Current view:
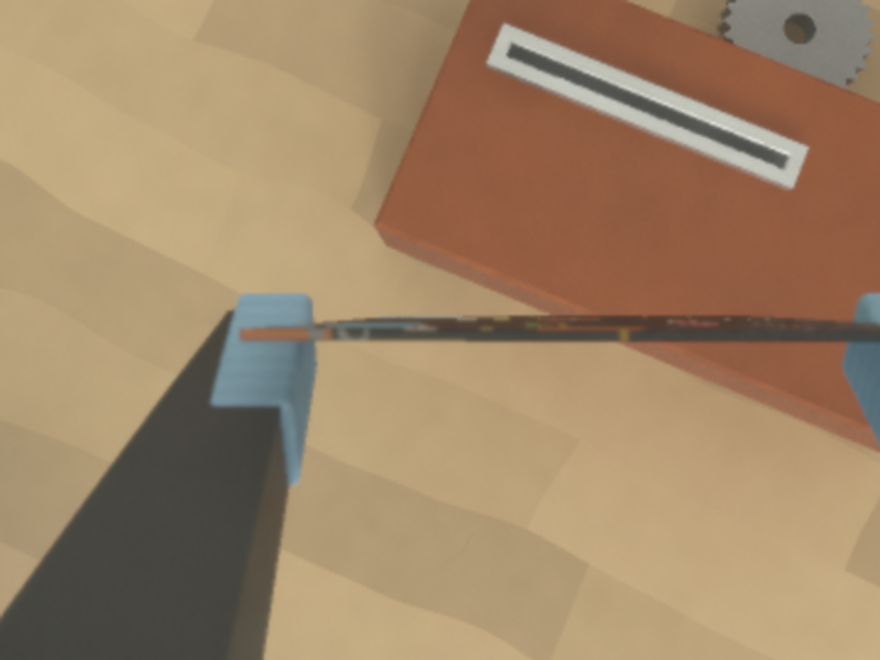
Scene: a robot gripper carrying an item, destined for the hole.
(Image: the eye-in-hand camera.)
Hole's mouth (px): (647, 105)
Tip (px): (569, 318)
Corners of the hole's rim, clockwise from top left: (511, 41), (789, 155), (784, 168), (506, 55)
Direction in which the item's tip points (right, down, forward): [0.09, 0.08, 0.99]
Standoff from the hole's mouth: 33.2 mm
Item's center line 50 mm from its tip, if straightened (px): (624, 311)
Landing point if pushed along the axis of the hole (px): (548, 321)
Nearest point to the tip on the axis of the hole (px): (686, 59)
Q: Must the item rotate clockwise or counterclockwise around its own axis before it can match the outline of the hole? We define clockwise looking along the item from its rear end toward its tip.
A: Clockwise
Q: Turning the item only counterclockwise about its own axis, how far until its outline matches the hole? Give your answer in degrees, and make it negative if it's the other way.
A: -23
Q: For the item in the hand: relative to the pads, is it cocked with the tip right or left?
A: Right
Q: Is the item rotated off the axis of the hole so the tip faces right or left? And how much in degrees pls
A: Right, 5 deg
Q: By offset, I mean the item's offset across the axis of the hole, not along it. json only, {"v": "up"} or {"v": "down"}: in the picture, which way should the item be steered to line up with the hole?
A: {"v": "up"}
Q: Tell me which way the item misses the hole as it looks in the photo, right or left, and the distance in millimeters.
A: Left, 18.8 millimeters
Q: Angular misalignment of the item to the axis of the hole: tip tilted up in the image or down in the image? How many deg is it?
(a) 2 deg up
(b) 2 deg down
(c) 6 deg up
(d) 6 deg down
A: a
